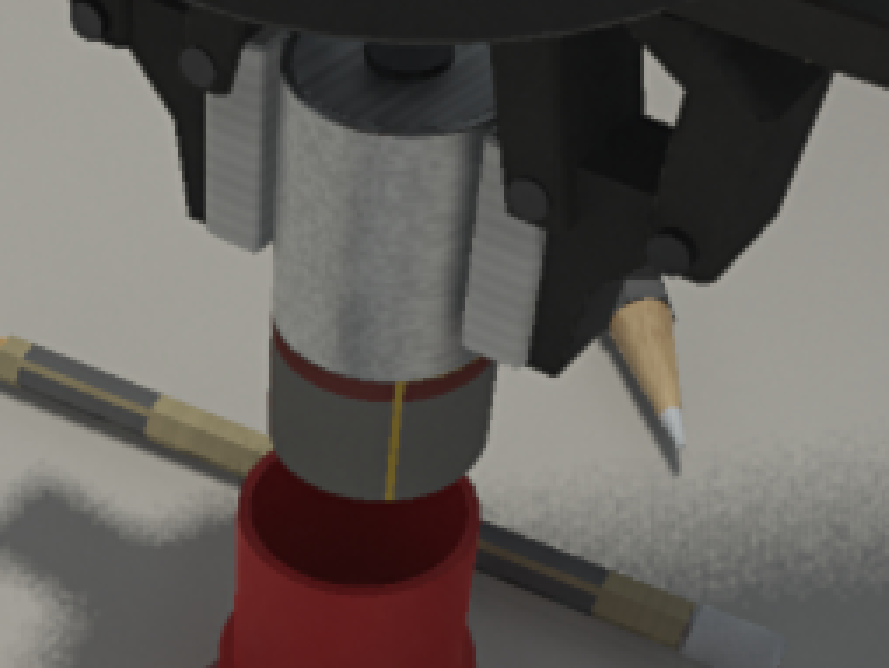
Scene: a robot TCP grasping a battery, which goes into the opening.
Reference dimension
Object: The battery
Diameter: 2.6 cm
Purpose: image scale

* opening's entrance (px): [358, 508]
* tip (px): [377, 426]
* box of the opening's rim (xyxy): [250, 434, 468, 585]
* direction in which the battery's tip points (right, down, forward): [0.07, 0.65, 0.76]
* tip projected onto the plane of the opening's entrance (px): [371, 493]

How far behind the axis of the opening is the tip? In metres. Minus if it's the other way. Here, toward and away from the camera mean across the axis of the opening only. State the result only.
+0.0027

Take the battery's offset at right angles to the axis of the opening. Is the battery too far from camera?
Yes
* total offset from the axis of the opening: 0.0031 m
